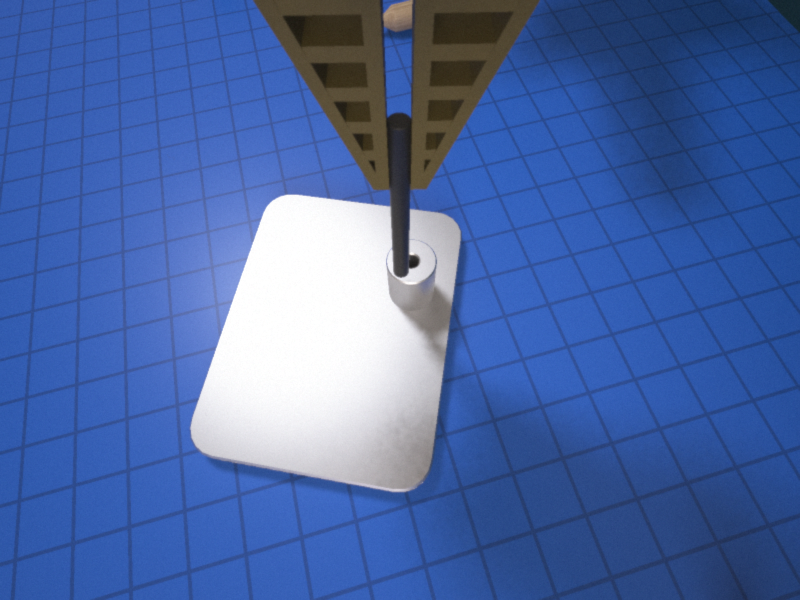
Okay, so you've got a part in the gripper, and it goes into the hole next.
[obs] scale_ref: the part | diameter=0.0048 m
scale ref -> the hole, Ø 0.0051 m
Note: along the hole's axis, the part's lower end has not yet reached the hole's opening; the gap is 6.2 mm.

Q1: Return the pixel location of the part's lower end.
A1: x=401, y=271

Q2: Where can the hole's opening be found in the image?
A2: x=411, y=260

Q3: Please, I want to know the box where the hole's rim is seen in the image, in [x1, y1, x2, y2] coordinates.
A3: [403, 253, 419, 267]

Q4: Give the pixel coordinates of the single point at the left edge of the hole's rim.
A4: x=403, y=260

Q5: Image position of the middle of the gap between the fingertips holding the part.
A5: x=399, y=180

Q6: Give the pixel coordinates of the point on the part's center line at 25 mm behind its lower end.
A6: x=400, y=221

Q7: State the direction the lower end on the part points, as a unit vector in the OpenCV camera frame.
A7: [0.01, 0.45, 0.89]

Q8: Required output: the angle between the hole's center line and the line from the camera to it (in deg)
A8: 29

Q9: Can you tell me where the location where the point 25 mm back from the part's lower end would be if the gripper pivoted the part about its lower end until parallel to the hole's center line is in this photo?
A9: x=399, y=225

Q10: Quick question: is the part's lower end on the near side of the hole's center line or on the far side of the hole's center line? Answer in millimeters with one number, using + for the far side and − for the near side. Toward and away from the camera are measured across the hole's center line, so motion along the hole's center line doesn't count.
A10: -7.1

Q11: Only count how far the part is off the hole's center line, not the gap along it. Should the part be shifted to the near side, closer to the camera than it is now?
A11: No

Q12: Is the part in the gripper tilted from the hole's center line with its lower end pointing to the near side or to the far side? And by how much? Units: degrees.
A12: 2 degrees to the near side

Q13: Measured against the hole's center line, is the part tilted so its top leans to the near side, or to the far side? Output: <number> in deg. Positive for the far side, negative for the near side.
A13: 2

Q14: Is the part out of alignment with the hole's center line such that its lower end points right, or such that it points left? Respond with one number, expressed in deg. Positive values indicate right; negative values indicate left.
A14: -1
